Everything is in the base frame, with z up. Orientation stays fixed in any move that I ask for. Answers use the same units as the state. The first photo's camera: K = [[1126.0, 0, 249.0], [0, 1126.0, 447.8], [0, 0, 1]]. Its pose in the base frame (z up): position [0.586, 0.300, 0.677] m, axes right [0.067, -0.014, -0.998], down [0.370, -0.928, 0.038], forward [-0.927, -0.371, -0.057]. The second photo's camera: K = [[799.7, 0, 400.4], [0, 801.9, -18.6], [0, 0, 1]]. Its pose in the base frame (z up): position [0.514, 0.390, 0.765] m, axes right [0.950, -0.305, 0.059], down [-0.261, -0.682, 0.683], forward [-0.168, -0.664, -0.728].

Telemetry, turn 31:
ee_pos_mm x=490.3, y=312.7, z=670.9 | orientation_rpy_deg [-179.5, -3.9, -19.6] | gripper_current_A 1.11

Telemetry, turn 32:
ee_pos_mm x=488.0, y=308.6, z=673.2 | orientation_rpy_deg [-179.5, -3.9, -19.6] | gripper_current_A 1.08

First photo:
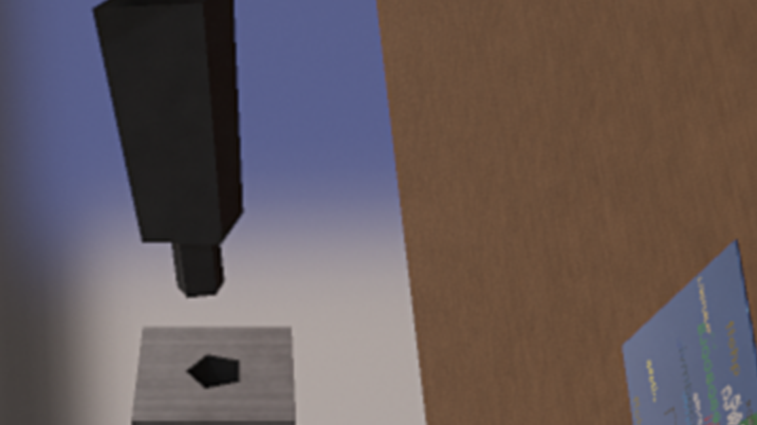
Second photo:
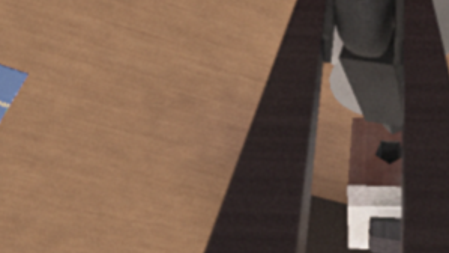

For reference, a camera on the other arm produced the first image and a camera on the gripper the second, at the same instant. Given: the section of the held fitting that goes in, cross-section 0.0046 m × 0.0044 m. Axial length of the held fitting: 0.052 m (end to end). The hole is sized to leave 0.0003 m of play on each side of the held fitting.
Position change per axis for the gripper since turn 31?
x=-2.3, y=-4.1, z=2.3
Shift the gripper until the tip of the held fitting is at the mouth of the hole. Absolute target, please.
x=483.8, y=299.1, z=671.9
